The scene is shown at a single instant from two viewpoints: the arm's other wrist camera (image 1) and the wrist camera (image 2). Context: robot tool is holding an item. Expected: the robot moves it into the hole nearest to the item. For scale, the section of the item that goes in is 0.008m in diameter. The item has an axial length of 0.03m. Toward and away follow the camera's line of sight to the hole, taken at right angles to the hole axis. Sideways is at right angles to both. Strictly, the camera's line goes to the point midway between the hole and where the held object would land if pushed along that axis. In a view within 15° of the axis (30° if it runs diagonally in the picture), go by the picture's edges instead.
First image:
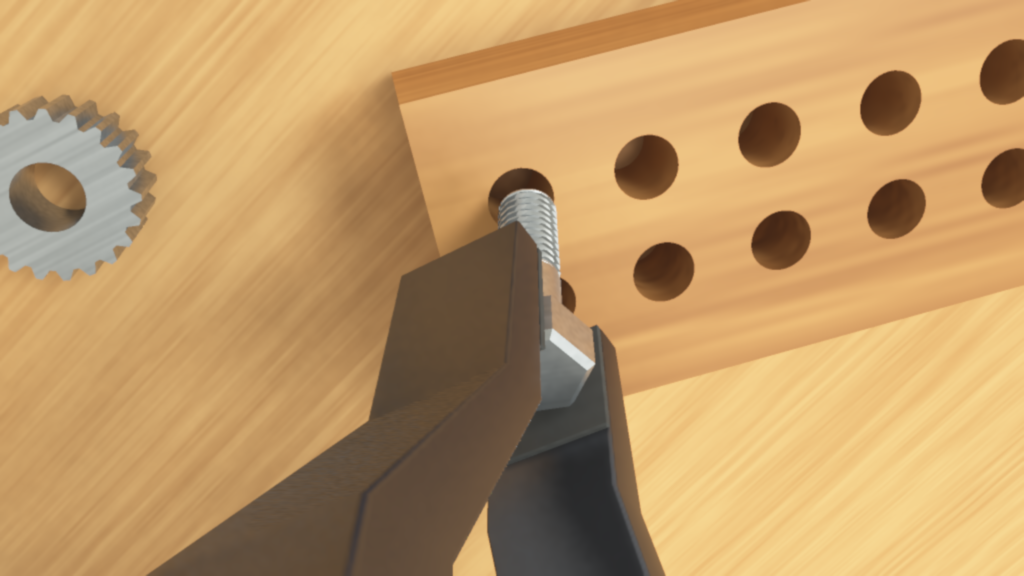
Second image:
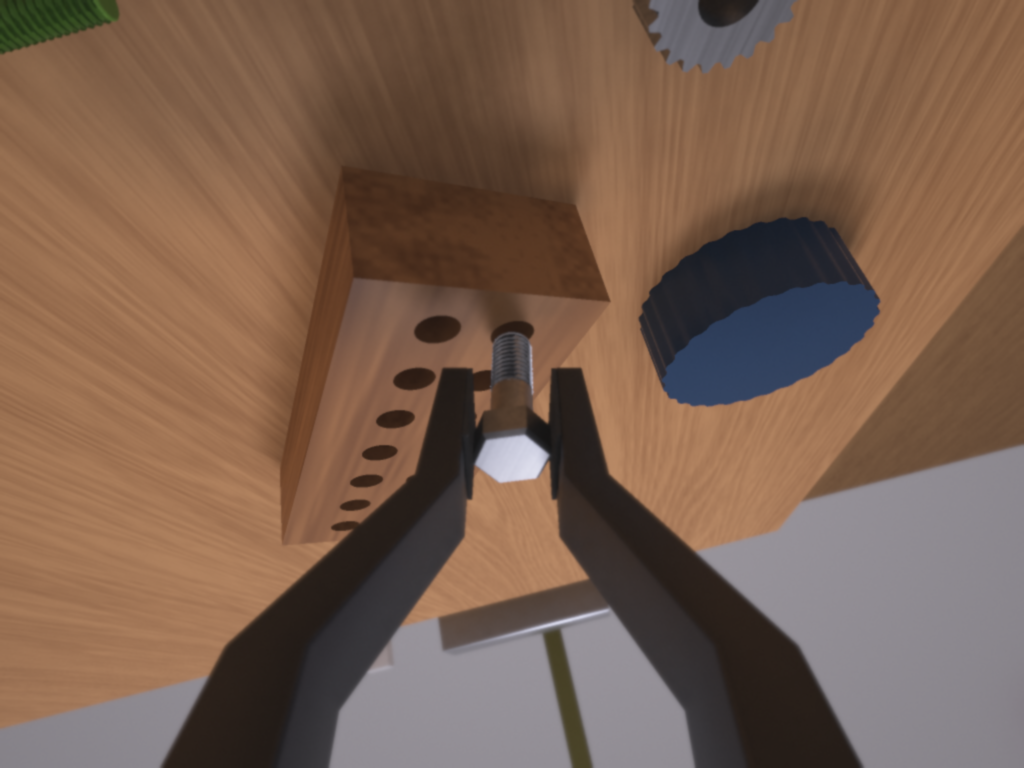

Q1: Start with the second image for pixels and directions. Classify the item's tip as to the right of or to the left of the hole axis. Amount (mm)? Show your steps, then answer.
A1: Tip at (511,346), hole at (512,334)
Gap along the axis ≈ 2.9 mm
Pushed straight in, it lands at (508,334)
Its miss has a component of 3.4 px to the left
Scale that way ≈ 4.88 px/mm
Offset = 3.4 / 4.88 = 0.7 mm
Answer: left, 0.7 mm

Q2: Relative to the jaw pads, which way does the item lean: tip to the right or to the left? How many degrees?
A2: 0°

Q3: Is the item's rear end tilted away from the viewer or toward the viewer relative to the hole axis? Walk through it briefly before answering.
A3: If it were straight, the item would be seen about 58° from end-on
It's seen about 38° from end-on
Its rear end leans 58 - 38 = 20° toward the viewer, so its tip points away from the viewer
Answer: toward
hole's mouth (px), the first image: (521,200)
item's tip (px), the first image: (527,211)
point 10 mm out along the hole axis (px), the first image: (534,222)
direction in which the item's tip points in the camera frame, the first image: [0.00, -0.67, 0.75]
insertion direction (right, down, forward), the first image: [-0.16, -0.37, 0.92]
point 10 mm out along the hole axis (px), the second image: (522,375)
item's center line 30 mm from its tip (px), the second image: (511,458)
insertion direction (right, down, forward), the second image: [-0.21, -0.85, 0.49]
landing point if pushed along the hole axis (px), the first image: (523,205)
